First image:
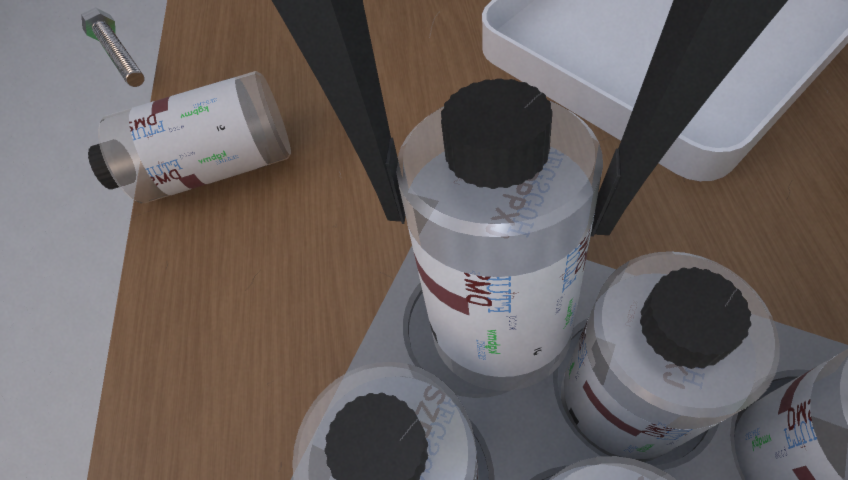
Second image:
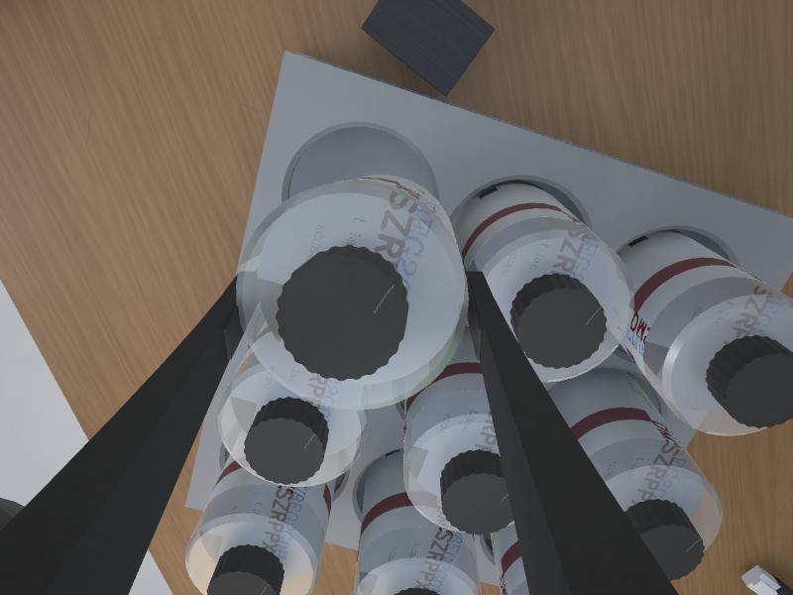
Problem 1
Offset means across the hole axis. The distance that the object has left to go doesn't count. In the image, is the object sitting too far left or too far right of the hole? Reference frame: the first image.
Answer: Right
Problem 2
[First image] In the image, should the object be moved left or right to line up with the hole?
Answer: Left
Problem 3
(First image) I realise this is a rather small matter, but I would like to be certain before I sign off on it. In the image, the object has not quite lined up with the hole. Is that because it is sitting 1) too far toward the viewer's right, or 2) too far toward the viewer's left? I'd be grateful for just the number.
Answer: 1
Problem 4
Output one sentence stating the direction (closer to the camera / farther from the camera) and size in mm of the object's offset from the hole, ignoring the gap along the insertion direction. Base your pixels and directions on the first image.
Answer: The object is 10.6 mm closer to the camera.
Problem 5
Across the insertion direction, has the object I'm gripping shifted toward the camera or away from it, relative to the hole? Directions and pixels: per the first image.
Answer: It has shifted toward the camera.
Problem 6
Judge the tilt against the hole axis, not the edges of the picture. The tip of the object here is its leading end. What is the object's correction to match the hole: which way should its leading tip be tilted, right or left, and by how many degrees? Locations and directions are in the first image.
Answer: Left, 1.8 degrees
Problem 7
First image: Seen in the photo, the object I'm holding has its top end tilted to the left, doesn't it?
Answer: Yes
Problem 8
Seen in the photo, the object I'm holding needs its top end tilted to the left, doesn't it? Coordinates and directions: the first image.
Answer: No
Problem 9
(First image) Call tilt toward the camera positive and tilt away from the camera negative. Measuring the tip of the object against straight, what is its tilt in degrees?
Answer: +8.4°
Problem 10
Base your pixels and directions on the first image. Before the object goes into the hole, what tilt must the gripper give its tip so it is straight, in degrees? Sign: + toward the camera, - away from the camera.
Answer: -8.4°
